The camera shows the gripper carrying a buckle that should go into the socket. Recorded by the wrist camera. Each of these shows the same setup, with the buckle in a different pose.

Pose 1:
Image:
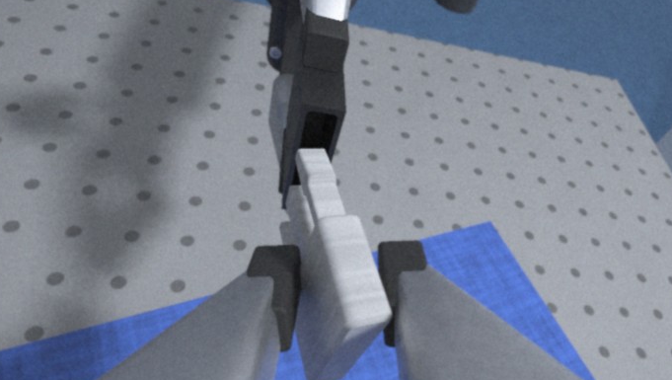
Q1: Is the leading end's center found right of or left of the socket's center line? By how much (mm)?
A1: left, 2.5 mm
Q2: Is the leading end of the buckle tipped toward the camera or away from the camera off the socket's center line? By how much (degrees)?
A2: toward, 5°
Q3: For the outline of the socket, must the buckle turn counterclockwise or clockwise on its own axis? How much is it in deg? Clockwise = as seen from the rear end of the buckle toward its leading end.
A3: 0°
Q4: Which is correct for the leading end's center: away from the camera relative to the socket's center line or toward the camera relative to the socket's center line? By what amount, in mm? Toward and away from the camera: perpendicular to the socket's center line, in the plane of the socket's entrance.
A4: toward, 1.8 mm
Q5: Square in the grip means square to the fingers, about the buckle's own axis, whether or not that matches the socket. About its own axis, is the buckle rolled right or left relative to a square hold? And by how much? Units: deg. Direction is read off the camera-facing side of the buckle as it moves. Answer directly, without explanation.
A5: right, 17°
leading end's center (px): [299, 192]
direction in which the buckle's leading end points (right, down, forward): [-0.30, -0.83, 0.48]

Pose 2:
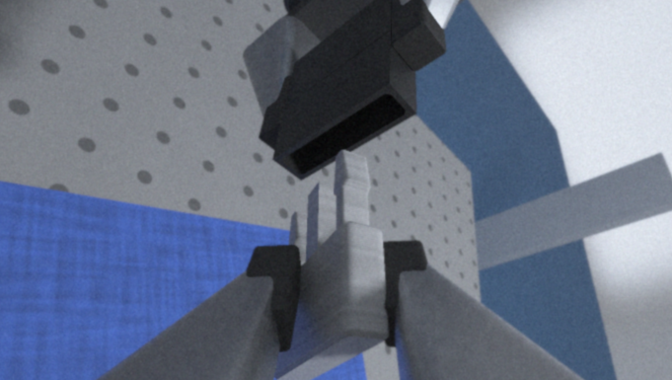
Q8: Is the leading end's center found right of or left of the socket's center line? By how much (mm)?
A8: left, 2.1 mm
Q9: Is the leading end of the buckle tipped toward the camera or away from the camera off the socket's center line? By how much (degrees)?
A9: toward, 5°
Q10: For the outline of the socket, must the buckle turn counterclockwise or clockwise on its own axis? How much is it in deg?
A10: clockwise, 21°
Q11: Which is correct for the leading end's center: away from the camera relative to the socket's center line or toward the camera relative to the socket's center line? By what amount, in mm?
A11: away, 7.9 mm
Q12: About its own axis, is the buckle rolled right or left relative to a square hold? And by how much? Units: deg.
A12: right, 29°
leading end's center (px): [325, 190]
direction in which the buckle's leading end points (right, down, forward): [-0.04, -0.86, 0.51]

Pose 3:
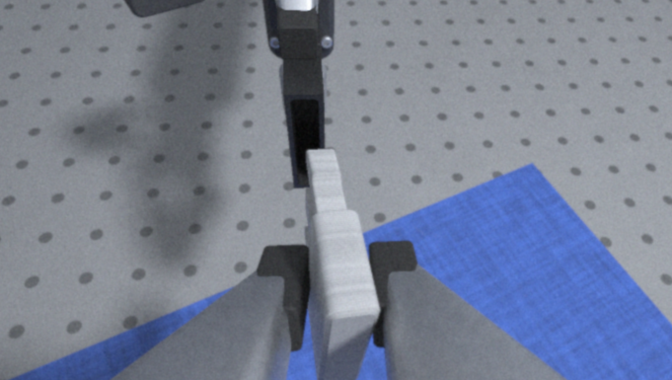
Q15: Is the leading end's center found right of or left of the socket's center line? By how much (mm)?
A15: right, 2.2 mm
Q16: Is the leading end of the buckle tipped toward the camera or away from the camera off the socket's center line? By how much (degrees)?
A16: away, 3°
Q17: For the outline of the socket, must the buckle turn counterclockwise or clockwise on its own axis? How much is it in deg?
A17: counterclockwise, 4°
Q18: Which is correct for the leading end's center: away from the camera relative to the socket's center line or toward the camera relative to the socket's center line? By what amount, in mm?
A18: toward, 8.6 mm
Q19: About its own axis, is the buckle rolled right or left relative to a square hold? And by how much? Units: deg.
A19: right, 8°
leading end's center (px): [317, 195]
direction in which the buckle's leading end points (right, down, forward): [-0.20, -0.79, 0.57]

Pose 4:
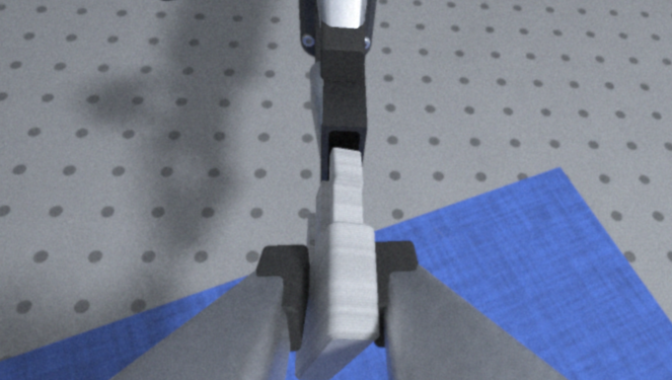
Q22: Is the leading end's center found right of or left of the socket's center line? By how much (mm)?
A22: left, 2.7 mm
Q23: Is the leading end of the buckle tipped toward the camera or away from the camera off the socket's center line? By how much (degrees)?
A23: 0°
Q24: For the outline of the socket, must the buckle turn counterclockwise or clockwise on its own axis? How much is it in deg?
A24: counterclockwise, 12°
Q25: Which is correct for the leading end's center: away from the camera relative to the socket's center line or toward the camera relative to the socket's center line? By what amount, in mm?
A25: toward, 6.4 mm
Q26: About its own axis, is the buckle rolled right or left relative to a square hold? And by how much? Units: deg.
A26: right, 17°
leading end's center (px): [331, 188]
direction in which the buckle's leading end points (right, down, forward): [-0.04, -0.87, 0.49]

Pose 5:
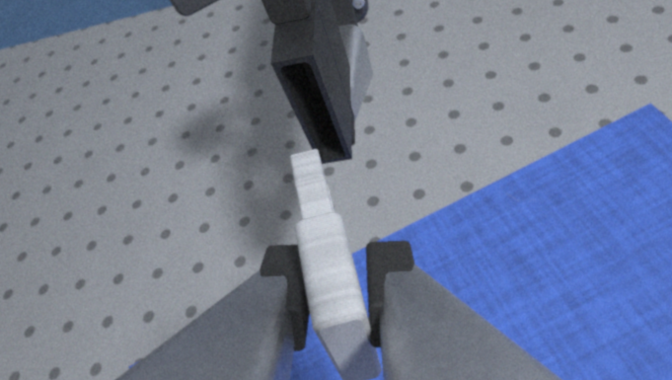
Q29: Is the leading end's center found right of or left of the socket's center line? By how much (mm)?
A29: right, 0.8 mm
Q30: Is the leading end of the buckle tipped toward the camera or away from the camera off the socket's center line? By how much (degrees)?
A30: away, 5°
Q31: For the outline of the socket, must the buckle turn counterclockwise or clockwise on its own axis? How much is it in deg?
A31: counterclockwise, 6°
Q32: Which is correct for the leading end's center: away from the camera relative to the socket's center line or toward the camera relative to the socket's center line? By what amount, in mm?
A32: away, 2.6 mm
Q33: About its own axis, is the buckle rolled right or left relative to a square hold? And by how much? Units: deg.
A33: left, 6°
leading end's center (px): [317, 195]
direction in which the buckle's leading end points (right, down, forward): [-0.24, -0.80, 0.55]

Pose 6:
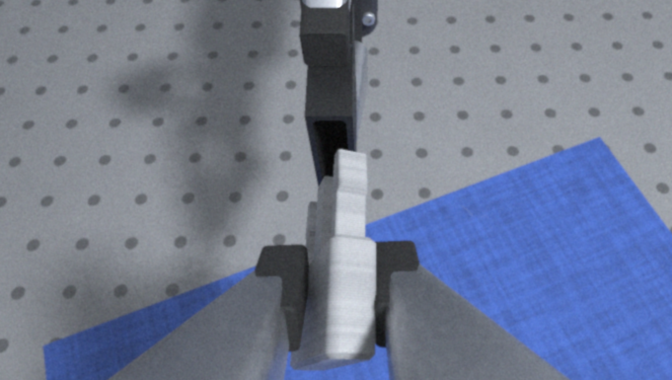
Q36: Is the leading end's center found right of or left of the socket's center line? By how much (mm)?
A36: left, 0.1 mm
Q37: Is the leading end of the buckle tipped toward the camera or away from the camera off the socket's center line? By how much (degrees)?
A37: toward, 5°
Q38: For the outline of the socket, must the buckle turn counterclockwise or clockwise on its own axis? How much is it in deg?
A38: counterclockwise, 19°
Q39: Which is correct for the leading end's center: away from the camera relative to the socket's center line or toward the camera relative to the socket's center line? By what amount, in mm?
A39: toward, 3.8 mm
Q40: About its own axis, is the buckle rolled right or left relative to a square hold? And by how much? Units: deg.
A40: right, 19°
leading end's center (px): [333, 183]
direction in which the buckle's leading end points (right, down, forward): [0.01, -0.93, 0.36]

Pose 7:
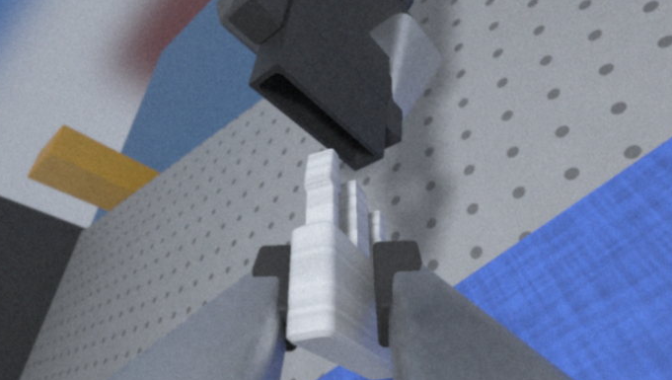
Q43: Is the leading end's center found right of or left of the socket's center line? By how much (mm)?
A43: right, 9.2 mm
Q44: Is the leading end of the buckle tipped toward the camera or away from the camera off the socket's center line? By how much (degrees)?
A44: 0°
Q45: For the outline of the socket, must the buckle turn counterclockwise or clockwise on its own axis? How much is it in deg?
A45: counterclockwise, 16°
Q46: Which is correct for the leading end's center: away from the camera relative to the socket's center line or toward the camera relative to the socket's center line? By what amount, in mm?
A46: away, 4.3 mm
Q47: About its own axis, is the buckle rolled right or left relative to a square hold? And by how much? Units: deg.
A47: left, 23°
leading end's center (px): [349, 189]
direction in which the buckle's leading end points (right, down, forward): [-0.04, -0.86, 0.51]

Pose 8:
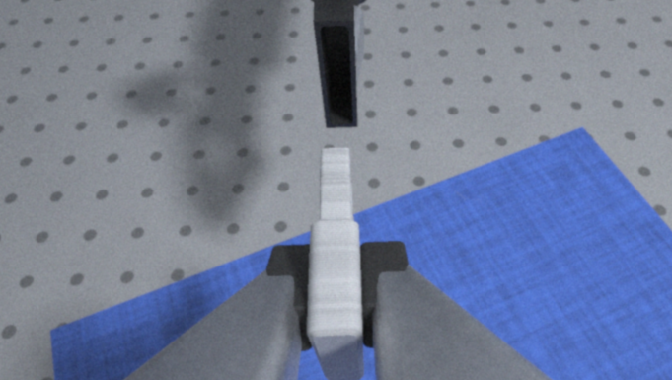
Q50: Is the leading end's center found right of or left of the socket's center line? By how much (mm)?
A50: 0.0 mm
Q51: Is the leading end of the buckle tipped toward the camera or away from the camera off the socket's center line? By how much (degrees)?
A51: 0°
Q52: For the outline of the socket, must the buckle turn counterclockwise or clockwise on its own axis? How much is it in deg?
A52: 0°
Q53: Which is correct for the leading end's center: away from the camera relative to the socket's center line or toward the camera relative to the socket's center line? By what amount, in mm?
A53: 0.0 mm
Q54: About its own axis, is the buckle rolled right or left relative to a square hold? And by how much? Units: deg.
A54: 0°
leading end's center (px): [339, 189]
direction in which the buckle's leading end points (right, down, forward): [-0.04, -0.86, 0.51]
